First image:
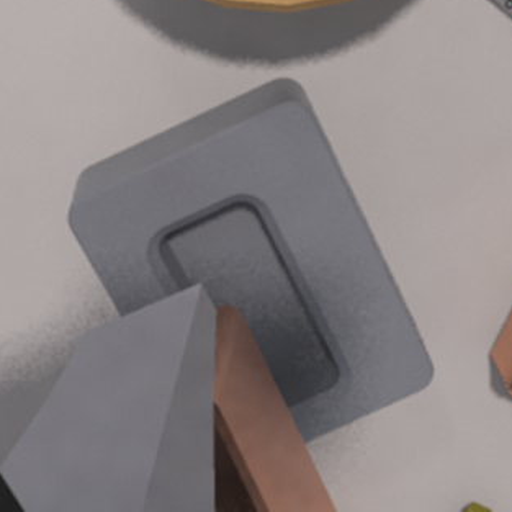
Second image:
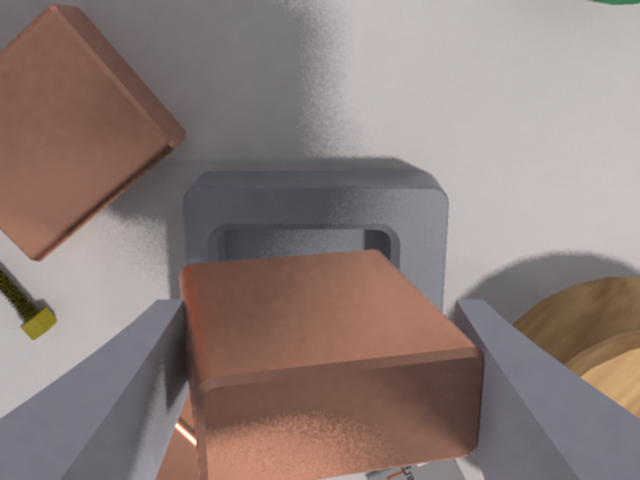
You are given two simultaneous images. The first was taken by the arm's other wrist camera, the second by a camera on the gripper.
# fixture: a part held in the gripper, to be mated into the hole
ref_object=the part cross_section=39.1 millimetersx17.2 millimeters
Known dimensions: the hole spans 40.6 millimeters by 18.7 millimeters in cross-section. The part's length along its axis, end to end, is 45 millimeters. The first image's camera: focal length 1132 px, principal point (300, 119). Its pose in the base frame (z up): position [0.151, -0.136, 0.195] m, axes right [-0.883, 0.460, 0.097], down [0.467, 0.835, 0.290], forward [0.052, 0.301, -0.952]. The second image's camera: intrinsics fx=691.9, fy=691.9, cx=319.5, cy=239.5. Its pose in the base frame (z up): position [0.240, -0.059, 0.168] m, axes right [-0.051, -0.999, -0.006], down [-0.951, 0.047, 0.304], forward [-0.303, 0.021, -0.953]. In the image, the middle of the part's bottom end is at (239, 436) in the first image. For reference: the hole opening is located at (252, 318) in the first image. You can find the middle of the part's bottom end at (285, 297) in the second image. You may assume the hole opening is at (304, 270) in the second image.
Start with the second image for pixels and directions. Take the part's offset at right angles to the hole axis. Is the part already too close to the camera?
Yes

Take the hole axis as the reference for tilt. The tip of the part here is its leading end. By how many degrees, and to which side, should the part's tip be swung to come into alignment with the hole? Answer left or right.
14 degrees, right

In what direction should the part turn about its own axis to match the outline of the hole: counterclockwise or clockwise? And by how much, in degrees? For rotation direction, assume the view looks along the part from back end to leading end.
0°

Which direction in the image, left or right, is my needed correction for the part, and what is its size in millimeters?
Right, 3 mm

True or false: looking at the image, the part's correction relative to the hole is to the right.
True

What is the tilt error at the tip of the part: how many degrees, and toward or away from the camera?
2° away from the camera

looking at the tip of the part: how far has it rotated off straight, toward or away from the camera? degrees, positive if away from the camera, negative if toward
+2°

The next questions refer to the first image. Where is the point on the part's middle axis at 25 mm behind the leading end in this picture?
(227, 505)

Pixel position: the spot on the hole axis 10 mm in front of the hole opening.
(255, 345)

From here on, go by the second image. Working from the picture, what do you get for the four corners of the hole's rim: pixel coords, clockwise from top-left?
(215, 232), (392, 232), (389, 307), (218, 307)

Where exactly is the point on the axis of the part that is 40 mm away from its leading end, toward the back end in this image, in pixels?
(340, 405)

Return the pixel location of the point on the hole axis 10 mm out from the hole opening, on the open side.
(302, 286)

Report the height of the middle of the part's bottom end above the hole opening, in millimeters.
29 mm

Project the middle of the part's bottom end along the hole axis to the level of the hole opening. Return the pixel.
(291, 248)

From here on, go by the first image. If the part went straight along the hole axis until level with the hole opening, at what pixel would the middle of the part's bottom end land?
(231, 343)

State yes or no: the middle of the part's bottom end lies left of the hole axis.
Yes

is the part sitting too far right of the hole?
no
